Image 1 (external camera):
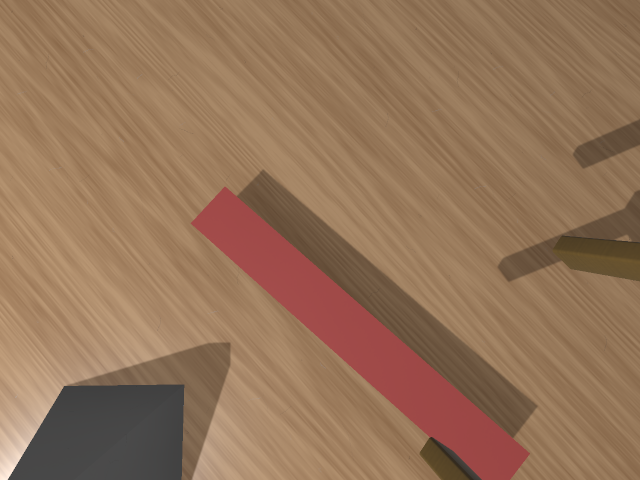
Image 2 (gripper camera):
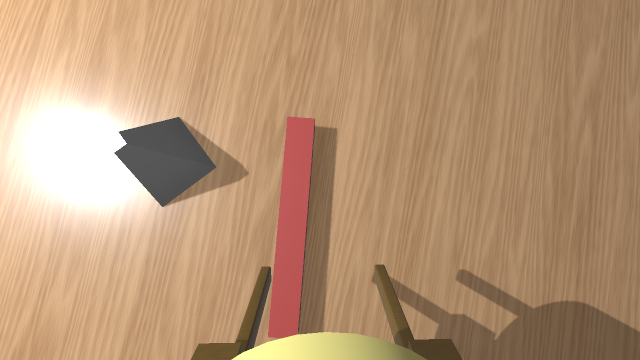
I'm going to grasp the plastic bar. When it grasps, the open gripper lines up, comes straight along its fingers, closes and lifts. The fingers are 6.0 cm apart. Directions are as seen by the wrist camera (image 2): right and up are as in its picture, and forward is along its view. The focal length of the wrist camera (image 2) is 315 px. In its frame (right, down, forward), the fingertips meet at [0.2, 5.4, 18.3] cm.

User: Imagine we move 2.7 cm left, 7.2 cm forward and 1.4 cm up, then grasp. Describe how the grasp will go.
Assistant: It's held firmly, and lifts cleanly.

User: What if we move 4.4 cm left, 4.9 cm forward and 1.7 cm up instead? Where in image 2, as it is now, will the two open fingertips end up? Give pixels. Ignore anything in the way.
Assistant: [222, 230] and [303, 229]

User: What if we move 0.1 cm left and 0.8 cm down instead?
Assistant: [268, 287] and [371, 285]

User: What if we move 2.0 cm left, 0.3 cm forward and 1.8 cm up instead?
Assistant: [237, 242] and [339, 240]

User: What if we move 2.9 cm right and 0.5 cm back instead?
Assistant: [322, 276] and [428, 274]
